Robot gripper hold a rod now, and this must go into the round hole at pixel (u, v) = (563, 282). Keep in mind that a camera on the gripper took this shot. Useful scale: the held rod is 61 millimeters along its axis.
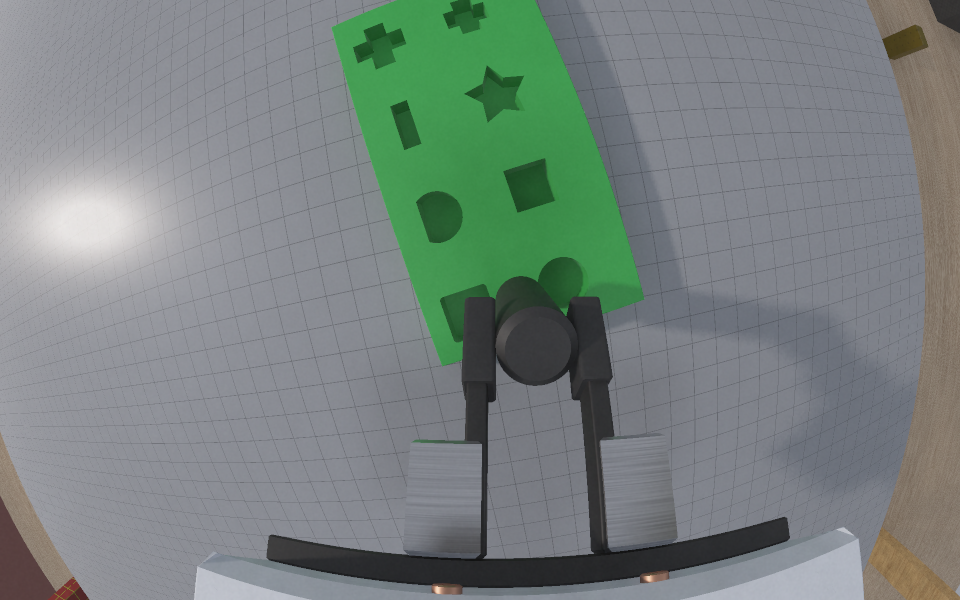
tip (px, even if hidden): (520, 300)
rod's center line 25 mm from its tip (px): (525, 315)
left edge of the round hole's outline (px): (537, 282)
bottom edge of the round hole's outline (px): (562, 308)
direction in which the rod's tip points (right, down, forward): [0.04, -0.17, 0.98]
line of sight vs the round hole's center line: 11°
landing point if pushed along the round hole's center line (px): (518, 294)
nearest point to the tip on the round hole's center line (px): (571, 287)
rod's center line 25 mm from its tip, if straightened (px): (525, 312)

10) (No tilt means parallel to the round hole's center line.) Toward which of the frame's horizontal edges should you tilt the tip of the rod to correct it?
Toward the bottom edge

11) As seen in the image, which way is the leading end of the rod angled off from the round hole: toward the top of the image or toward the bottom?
top

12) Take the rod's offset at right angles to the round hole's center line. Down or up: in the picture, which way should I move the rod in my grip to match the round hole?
up

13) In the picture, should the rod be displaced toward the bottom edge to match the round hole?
No
